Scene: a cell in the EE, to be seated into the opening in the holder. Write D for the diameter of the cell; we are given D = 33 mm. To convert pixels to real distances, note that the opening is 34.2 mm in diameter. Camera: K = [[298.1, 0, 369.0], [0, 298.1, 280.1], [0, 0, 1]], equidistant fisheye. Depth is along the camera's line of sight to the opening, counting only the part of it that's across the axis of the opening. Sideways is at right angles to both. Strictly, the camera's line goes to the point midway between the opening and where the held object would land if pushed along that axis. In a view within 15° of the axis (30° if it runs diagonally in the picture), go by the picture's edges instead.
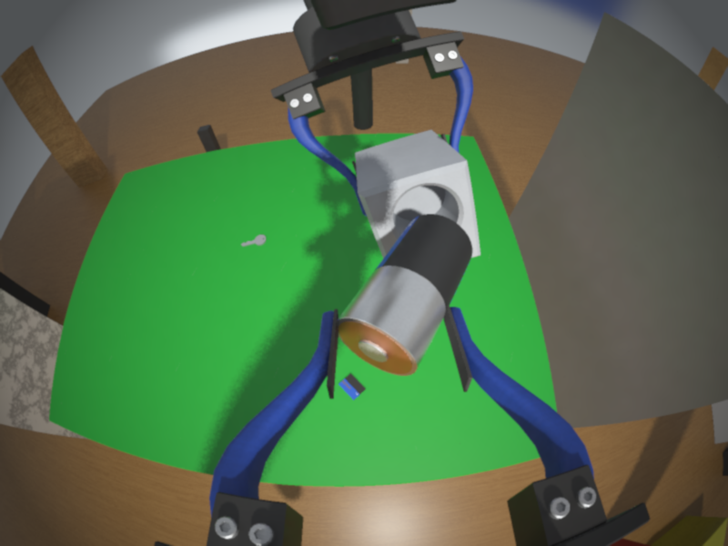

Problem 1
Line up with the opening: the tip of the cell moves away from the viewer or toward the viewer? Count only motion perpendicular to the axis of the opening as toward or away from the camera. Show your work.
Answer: Tip at [439, 243], opening at [427, 218]
Gap along the axis ≈ 15.9 mm
Pushed straight in, it lands at [431, 226]
Its miss has a component of 9.0 px away from the viewer
Scale that way ≈ 1.68 px/mm
Offset = 9.0 / 1.68 = 5.4 mm
Answer: toward
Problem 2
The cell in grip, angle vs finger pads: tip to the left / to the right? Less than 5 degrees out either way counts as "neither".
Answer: right
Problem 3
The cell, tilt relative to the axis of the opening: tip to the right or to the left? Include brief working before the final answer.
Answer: Tip at [439, 243]
50 mm back along its center line: [388, 326]
If it were straight, that would be at [472, 325]
The difference has a component of 79.7 px to the left
At about 2.81 px/mm, that's 79.7 / 2.81 = 28.4 mm
Its back end leans asin(28.4 / 50) = 35° that way, so its tip points to the right
Answer: right
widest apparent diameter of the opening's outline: 68 px
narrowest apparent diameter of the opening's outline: 58 px
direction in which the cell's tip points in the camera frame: [0.50, -0.68, 0.54]
